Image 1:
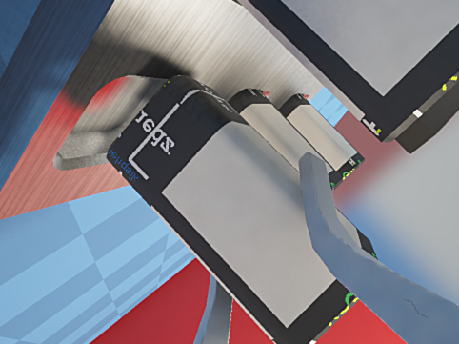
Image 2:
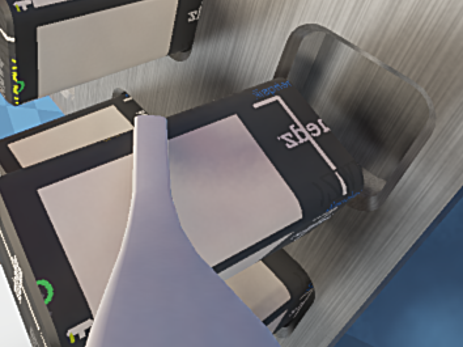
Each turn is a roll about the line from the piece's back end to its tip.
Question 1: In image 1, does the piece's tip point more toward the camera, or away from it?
Away

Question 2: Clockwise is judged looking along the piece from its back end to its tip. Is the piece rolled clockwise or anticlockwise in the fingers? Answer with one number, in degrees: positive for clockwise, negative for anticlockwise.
+21

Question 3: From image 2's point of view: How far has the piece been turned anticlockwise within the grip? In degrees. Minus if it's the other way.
-21

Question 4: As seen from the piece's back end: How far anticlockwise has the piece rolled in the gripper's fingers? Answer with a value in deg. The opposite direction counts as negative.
-21

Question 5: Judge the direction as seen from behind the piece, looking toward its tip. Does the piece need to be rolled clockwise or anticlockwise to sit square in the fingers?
Anticlockwise
